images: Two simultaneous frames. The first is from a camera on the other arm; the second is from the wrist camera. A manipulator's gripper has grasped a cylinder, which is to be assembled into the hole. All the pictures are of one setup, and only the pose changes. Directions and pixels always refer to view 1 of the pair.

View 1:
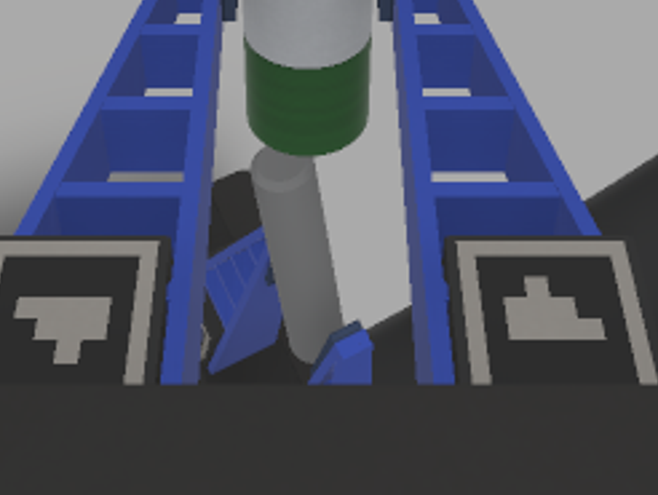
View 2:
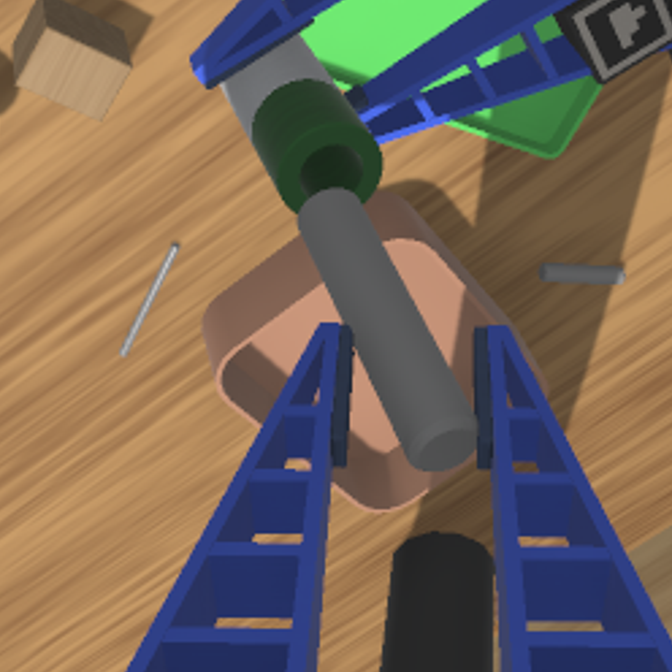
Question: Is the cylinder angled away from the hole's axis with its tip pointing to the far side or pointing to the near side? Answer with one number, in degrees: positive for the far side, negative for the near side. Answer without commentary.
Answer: -3

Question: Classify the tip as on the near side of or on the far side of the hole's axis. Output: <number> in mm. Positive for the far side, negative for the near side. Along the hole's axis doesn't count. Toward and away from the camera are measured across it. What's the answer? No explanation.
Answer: 3.2

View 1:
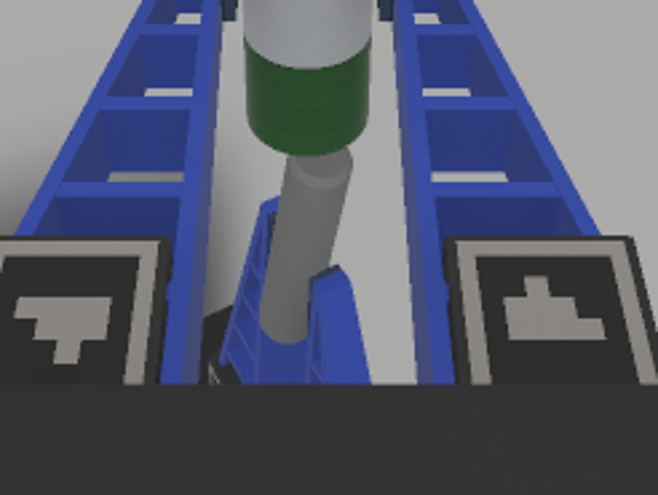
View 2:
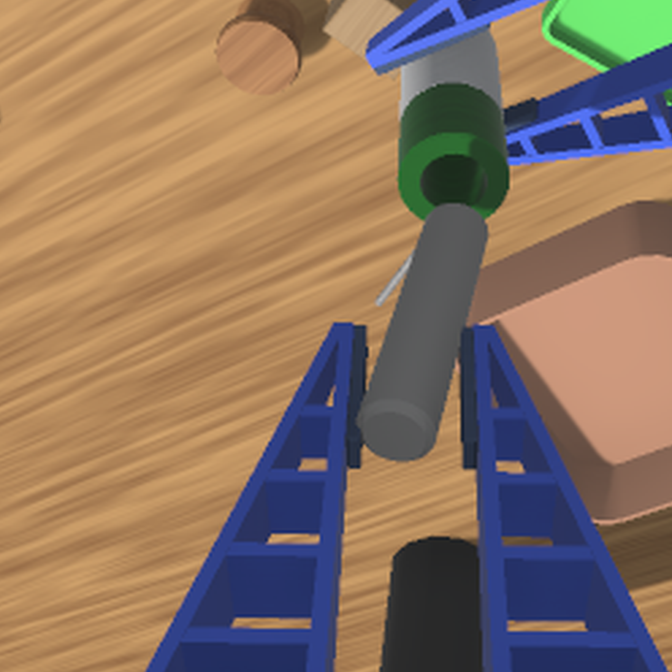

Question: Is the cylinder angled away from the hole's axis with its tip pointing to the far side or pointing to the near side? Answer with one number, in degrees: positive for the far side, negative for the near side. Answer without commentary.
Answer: -8

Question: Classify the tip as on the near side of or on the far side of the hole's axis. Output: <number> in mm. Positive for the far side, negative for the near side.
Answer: 0.7
